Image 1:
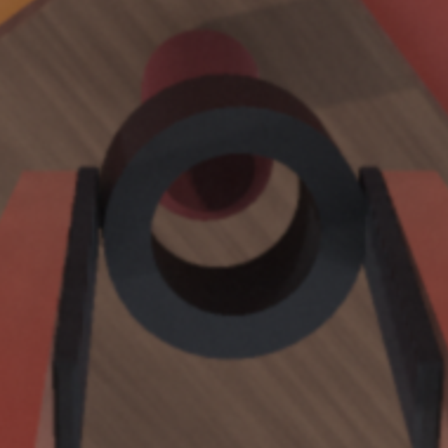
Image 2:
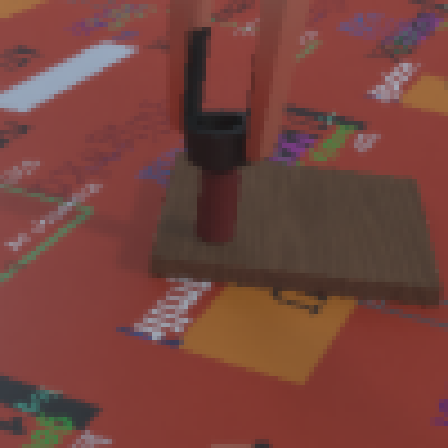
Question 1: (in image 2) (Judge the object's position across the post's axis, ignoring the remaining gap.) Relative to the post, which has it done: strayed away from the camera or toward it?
away

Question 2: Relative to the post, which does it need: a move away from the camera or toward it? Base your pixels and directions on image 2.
toward

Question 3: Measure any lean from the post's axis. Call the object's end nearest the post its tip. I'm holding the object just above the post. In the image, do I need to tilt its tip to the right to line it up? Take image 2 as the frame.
No
